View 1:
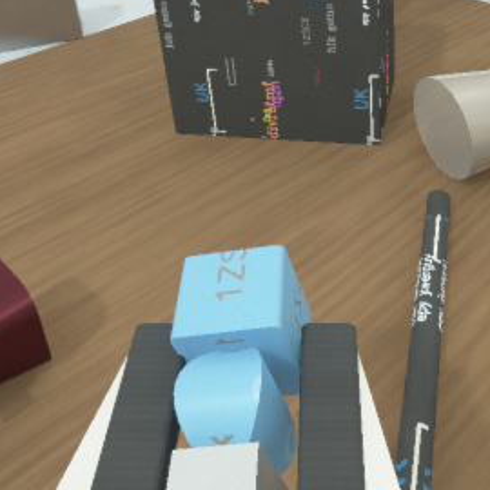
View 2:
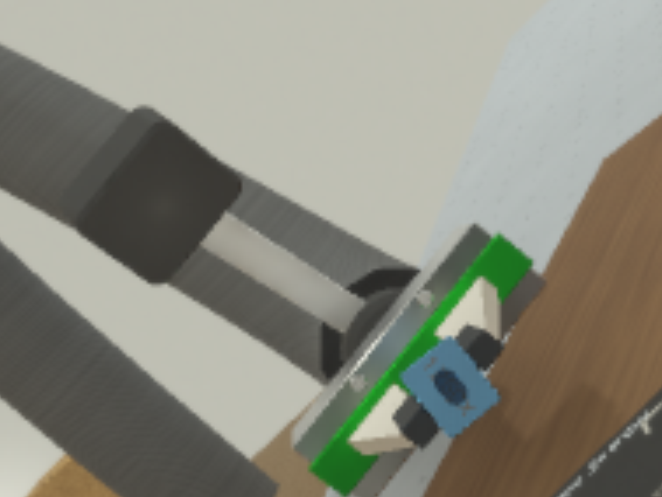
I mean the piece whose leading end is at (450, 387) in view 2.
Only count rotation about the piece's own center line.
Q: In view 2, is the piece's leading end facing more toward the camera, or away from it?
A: Toward
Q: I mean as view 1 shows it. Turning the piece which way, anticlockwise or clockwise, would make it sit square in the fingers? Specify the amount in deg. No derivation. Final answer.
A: Clockwise, 12°
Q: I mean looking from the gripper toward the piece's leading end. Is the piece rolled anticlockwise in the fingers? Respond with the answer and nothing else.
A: Yes
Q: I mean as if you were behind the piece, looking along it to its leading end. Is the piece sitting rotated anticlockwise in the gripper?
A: Yes
